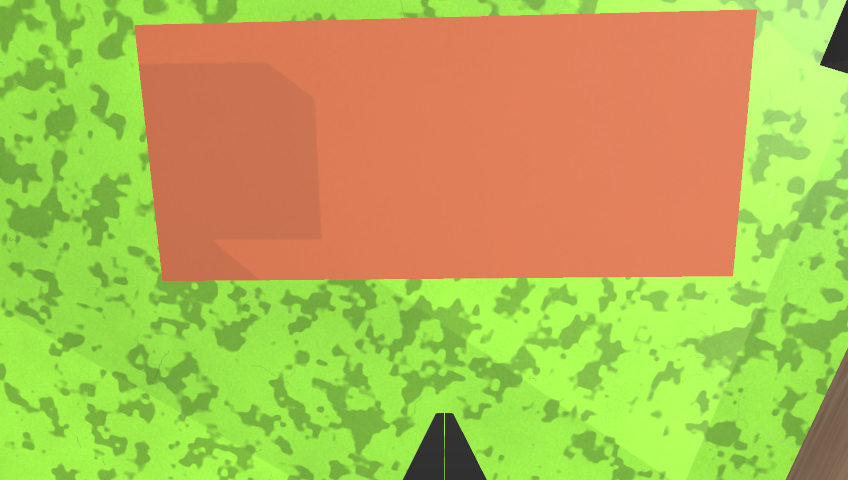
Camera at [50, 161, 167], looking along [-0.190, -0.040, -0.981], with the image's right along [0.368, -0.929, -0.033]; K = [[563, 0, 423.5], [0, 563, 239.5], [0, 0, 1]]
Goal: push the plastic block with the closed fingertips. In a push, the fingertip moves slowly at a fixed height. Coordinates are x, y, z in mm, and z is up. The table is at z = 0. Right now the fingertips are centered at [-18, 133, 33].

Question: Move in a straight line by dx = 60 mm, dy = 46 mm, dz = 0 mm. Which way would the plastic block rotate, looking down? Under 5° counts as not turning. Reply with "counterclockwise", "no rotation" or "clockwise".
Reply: clockwise
